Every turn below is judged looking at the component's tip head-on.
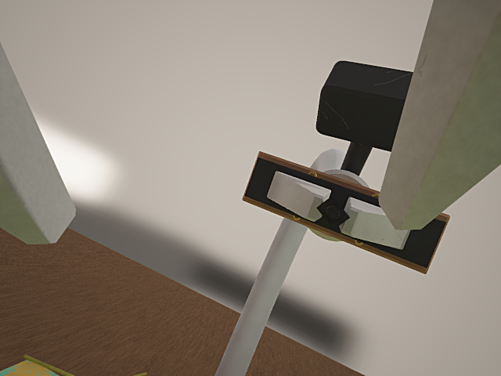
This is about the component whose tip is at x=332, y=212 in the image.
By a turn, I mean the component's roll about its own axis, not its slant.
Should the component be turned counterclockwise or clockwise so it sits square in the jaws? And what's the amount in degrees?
31 deg counterclockwise
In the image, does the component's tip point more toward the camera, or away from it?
toward
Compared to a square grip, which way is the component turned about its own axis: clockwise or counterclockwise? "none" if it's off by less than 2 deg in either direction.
clockwise
